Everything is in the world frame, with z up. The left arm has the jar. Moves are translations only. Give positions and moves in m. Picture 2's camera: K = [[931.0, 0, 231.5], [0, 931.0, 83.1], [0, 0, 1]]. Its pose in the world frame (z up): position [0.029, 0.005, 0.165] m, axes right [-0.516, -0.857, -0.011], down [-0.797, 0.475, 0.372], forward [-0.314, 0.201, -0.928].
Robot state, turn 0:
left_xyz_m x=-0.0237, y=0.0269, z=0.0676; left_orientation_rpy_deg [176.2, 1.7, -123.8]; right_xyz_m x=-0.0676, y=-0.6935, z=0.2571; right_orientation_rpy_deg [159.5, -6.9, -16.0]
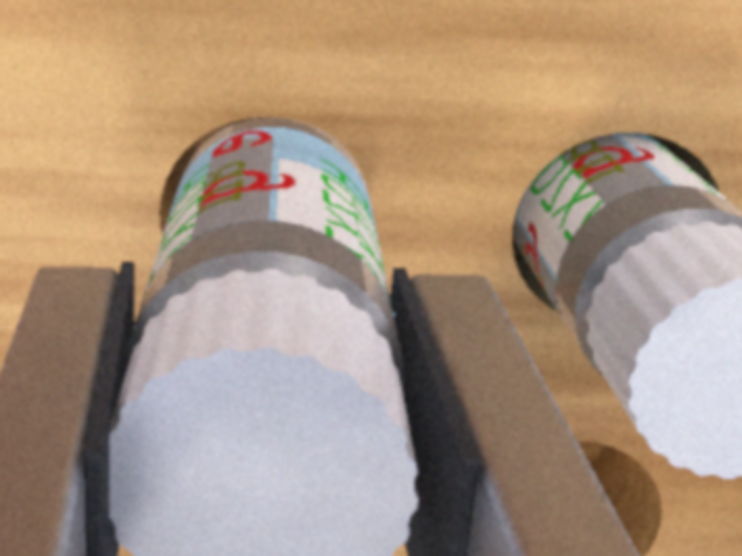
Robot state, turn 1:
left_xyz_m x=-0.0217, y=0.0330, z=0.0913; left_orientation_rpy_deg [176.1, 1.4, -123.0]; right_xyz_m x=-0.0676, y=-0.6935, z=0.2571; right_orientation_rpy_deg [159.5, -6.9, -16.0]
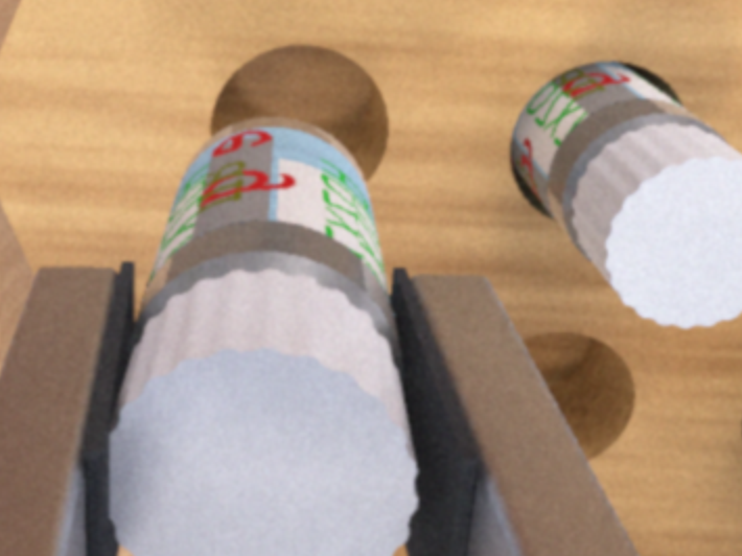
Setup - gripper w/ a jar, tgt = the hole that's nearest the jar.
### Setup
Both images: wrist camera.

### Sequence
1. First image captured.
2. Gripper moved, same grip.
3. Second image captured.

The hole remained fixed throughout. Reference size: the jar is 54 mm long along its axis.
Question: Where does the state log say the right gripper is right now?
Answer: x=-0.0676, y=-0.6935, z=0.2571
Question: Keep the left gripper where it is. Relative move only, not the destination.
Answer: x=0.0000, y=0.0000, z=0.0000
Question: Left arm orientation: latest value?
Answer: [176.1, 1.4, -123.0]
